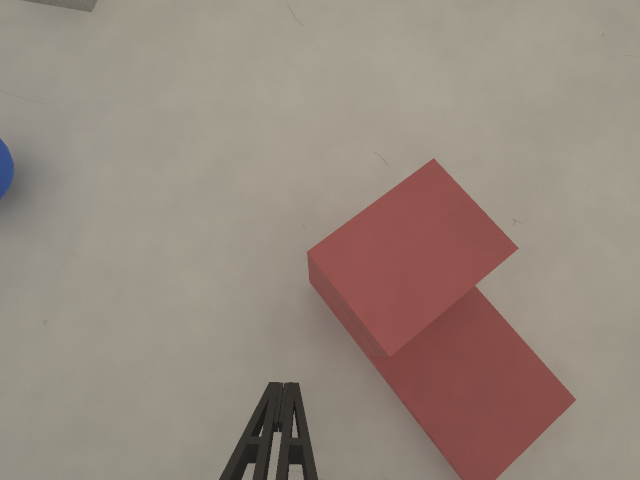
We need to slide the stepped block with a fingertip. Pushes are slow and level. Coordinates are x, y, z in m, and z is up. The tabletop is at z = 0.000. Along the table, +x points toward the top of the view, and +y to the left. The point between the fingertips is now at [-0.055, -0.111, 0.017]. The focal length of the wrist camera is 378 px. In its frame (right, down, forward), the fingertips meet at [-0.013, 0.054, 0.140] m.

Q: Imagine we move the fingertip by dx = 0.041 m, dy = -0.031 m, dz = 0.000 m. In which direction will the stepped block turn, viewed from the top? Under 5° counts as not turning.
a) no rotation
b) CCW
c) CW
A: c

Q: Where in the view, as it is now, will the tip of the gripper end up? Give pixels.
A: [364, 278]

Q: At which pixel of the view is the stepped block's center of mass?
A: [412, 294]

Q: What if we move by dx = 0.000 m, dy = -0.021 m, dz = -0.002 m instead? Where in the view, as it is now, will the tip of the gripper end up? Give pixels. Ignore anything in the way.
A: [339, 386]

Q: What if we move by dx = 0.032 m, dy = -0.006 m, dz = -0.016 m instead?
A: [302, 305]

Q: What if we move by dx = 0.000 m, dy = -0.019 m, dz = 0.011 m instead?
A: [337, 389]

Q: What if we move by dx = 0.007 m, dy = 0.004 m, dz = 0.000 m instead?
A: [273, 365]

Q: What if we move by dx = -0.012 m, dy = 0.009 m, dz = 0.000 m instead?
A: [258, 421]
